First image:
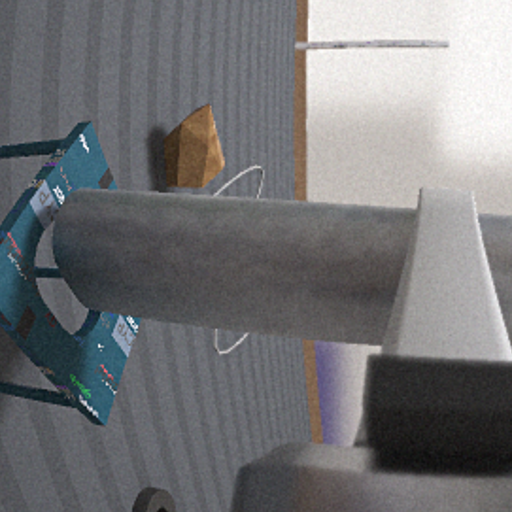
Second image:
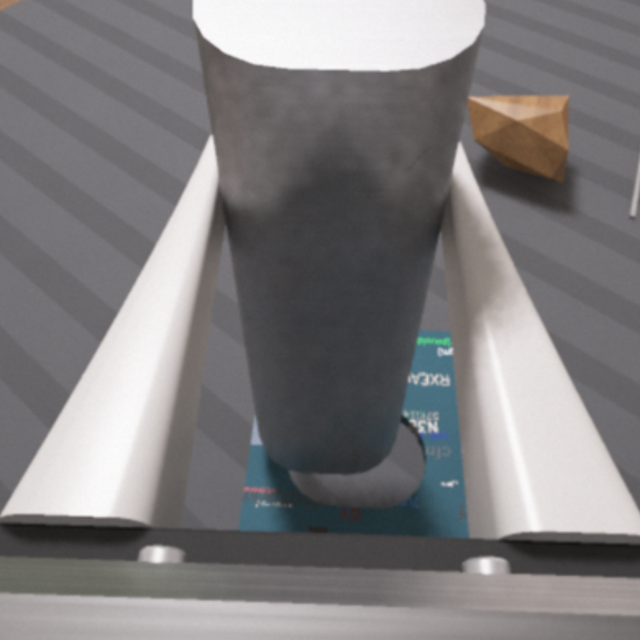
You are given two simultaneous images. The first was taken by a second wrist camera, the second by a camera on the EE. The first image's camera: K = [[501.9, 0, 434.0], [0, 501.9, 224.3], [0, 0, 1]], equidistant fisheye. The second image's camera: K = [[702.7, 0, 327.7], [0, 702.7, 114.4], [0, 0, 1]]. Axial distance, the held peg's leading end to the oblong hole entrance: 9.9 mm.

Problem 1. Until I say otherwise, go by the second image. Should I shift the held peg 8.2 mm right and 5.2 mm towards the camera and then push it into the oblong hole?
No. Tilt the held peg's rear end 4° away from the camera, pivoting on its tip. Twist it 2° clockwise, as seen from its rear end. Then make that move, and slide it straight in.
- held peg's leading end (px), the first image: (90, 250)
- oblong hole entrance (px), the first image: (72, 279)
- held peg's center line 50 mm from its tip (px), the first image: (232, 266)
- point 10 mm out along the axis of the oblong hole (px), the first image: (95, 280)
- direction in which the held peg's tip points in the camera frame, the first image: [-1.00, -0.07, -0.03]
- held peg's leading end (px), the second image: (327, 421)
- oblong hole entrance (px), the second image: (355, 453)
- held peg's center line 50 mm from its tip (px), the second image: (329, 340)
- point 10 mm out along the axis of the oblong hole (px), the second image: (356, 438)
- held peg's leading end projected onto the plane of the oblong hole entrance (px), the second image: (328, 436)
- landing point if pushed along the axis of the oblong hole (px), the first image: (66, 250)
